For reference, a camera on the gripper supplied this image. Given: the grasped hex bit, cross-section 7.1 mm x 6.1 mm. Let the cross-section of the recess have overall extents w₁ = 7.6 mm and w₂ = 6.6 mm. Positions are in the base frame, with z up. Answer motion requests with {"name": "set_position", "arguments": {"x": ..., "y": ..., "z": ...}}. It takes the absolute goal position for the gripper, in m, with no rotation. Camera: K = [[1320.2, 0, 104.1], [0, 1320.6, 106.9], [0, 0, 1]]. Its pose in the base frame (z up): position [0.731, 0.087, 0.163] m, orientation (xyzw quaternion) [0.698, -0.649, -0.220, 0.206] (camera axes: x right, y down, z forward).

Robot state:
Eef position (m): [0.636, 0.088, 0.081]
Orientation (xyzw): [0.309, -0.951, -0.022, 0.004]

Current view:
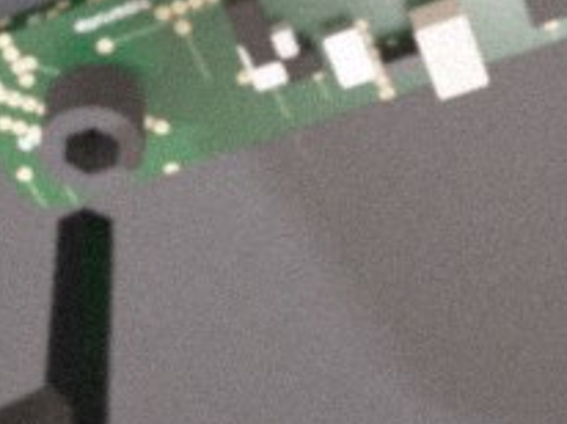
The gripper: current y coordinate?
0.088
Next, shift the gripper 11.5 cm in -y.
{"name": "set_position", "arguments": {"x": 0.636, "y": -0.027, "z": 0.081}}
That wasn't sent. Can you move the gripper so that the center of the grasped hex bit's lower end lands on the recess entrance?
{"name": "set_position", "arguments": {"x": 0.635, "y": 0.088, "z": 0.066}}
